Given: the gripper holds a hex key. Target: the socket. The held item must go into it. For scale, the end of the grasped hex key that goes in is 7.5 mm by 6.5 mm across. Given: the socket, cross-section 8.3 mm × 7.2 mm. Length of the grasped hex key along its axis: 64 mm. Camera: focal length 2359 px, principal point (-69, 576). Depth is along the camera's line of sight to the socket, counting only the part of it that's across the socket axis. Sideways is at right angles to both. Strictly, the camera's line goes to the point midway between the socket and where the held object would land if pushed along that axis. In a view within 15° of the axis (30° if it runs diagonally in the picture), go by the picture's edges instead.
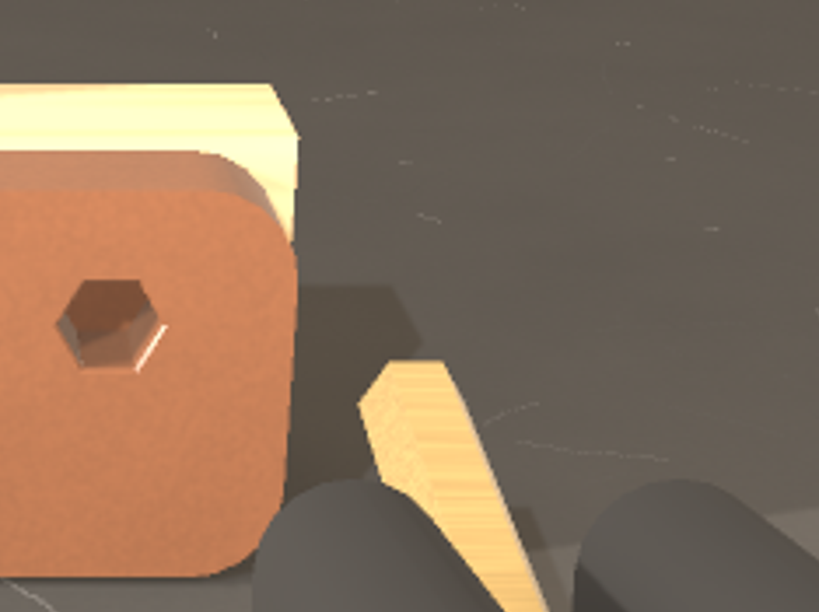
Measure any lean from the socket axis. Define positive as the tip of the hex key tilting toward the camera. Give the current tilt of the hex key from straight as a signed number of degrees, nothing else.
2
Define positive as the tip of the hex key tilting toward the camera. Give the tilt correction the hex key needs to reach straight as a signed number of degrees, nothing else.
-2
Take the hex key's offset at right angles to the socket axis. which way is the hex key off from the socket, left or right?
right
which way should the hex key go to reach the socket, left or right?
left
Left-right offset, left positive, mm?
-18.9 mm
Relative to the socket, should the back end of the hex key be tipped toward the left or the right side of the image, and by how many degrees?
Toward the right side, 3 degrees
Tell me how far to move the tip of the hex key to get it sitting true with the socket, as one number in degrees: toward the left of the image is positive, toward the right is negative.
3°
